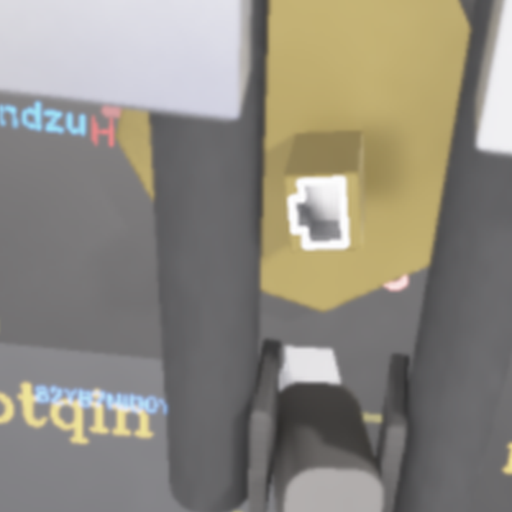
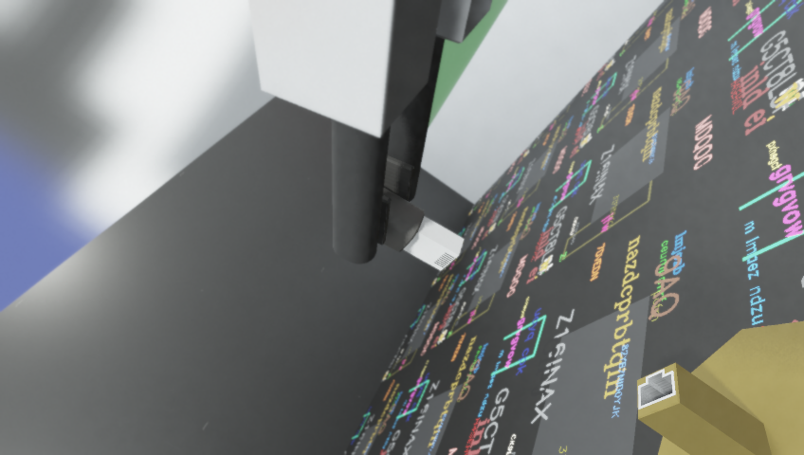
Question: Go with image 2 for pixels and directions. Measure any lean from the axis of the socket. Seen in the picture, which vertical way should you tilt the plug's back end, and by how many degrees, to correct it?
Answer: Up, 5°
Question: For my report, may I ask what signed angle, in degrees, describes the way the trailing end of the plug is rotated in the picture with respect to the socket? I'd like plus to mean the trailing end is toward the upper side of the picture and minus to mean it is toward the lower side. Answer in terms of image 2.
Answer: -5°
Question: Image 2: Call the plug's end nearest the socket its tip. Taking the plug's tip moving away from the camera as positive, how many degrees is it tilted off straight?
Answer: 7°
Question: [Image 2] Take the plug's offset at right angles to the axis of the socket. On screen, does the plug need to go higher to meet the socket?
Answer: Yes
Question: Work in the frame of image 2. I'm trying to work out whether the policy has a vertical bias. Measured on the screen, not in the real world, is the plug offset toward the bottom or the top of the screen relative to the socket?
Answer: Bottom
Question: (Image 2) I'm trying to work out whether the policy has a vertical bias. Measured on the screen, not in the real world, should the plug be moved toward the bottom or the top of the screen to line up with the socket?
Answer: Top
